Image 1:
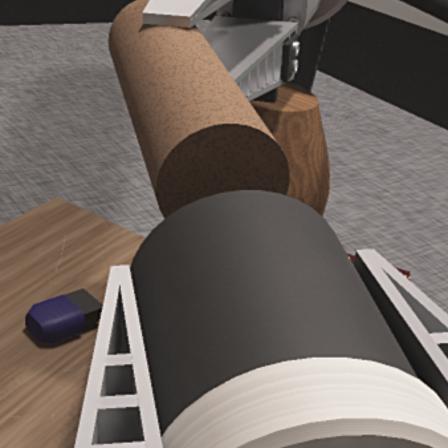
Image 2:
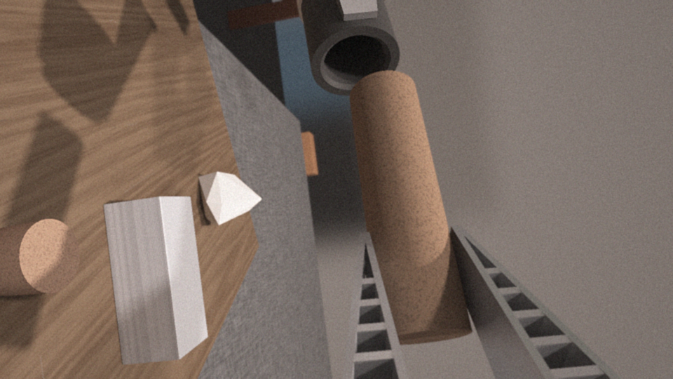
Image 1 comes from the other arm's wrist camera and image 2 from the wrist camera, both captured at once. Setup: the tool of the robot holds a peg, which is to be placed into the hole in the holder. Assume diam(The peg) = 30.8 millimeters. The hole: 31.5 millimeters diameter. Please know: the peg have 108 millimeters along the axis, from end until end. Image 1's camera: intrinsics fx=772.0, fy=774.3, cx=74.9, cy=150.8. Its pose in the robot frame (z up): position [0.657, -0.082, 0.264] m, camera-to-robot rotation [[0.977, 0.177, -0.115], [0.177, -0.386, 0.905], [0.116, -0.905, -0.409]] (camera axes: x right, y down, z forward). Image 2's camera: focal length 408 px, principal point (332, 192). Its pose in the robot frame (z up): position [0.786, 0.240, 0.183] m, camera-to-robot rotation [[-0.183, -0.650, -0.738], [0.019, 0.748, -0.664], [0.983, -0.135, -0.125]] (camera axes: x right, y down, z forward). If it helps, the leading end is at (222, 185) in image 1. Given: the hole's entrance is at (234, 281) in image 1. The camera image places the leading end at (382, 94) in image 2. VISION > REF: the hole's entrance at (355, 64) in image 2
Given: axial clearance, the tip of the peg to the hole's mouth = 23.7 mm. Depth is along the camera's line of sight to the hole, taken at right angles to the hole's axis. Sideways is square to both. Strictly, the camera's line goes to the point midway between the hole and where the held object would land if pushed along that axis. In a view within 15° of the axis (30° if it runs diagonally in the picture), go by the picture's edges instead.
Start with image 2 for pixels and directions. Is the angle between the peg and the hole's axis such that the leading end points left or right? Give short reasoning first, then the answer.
Leading end at (382, 94)
50 mm back along its center line: (399, 188)
If it were straight, that would be at (407, 186)
The difference has a component of 8.5 px left
At about 2.49 px/mm, that's 8.5 / 2.49 = 3.4 mm
Its rear end leans asin(3.4 / 50) = 4° that way, so its leading end points right
So: right

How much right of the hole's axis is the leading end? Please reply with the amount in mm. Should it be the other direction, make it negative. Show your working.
Leading end at (382, 94), hole at (355, 64)
Gap along the axis ≈ 23.7 mm
Pushed straight in, it lands at (372, 59)
Its miss has a component of 17.6 px right
Scale that way ≈ 2.04 px/mm
Offset = 17.6 / 2.04 = 8.6 mm
So: 8.6
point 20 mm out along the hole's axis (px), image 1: (215, 225)
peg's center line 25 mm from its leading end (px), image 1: (200, 139)
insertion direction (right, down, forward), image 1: [0.04, 0.49, -0.87]
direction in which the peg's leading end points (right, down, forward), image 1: [0.06, 0.44, -0.90]
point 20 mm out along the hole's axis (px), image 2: (362, 94)
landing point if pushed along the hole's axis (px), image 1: (247, 248)
